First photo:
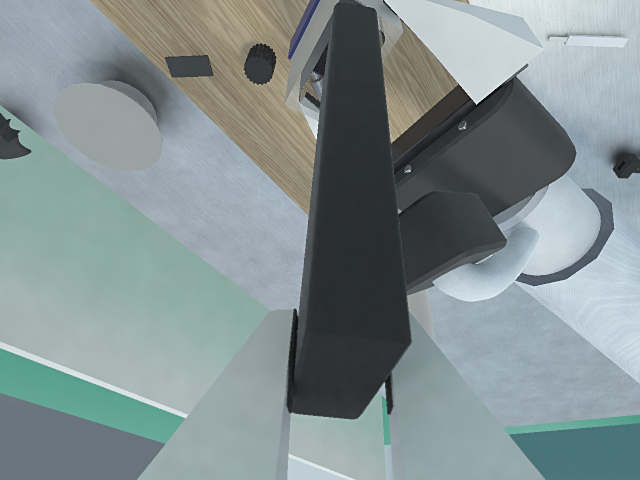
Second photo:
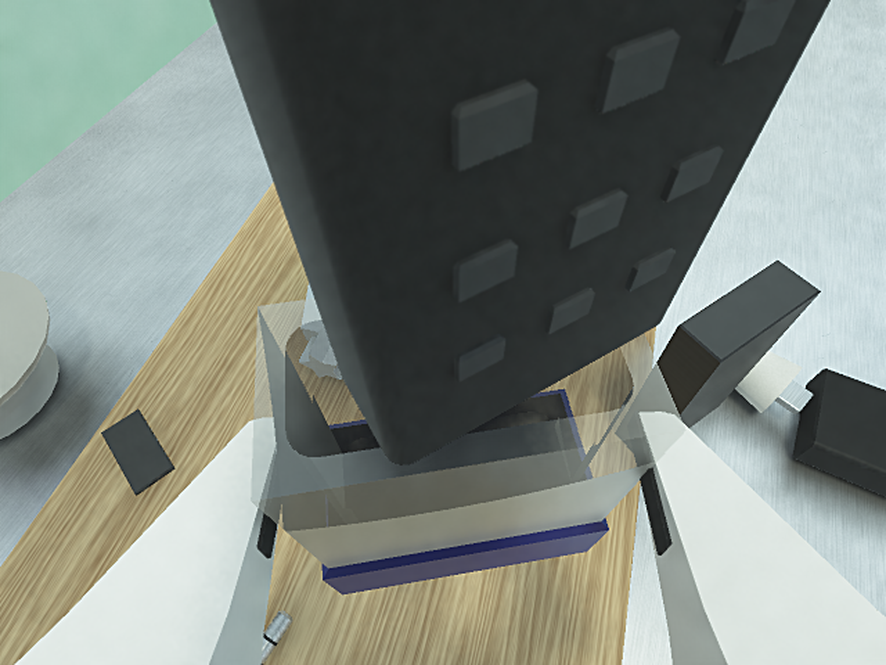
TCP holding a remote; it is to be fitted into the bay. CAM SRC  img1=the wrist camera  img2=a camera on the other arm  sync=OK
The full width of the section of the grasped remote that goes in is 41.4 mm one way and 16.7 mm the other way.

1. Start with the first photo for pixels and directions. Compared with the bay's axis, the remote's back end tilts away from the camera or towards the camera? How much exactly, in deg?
towards, 1.2°
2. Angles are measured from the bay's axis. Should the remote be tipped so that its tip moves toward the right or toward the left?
Its tip should move toward the left.
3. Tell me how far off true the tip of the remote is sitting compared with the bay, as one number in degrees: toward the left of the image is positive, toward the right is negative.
-1.7°
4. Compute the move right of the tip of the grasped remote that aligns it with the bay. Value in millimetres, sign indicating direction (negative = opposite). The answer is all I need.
-3
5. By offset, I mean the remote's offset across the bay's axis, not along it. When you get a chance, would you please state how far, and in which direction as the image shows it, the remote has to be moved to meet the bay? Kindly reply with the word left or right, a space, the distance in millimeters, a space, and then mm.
left 3 mm
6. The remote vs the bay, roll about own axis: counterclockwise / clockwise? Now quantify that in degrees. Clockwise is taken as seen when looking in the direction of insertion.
counterclockwise, 21.4°
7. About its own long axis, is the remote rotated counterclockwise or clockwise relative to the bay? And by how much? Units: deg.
counterclockwise, 21.4°
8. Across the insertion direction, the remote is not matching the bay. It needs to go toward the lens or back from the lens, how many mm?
Back from the lens, 6 mm.
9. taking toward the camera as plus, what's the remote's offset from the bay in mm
+6 mm
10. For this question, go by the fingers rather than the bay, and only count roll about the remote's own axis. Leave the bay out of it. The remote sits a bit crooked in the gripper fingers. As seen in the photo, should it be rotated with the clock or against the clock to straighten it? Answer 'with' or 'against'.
against
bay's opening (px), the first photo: x=339, y=71
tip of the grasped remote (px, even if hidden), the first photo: x=346, y=58
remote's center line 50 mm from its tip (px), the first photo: x=345, y=126
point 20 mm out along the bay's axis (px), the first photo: x=339, y=95
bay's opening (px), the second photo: x=454, y=363
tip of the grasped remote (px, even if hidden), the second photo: x=505, y=344
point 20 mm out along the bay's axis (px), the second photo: x=454, y=266
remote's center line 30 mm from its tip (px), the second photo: x=531, y=150
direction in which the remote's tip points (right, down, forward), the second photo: [0.02, 0.57, 0.82]
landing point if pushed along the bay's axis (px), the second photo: x=504, y=352
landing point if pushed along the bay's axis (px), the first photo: x=346, y=56
